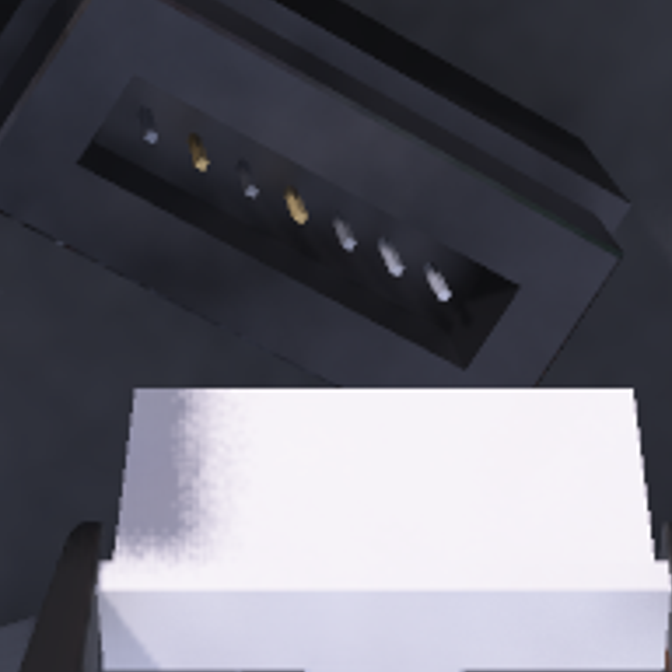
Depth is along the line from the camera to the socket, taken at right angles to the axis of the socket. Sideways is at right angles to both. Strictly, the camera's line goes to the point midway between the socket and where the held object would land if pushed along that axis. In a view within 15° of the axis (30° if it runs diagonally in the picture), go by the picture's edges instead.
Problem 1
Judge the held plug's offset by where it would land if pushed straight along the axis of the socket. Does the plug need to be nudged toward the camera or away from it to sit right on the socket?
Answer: Toward it
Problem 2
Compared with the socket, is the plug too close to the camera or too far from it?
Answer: Too far
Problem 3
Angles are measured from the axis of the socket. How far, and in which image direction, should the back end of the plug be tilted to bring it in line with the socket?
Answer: 17° to the right
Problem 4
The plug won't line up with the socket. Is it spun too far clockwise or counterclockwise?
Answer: It's spun 35° too far counterclockwise.
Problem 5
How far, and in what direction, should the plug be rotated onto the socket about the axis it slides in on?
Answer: 35 degrees clockwise
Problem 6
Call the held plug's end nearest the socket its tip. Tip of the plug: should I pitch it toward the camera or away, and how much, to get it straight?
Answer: Away, 14°
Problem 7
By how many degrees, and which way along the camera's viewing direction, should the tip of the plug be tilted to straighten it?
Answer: 14° away from the camera
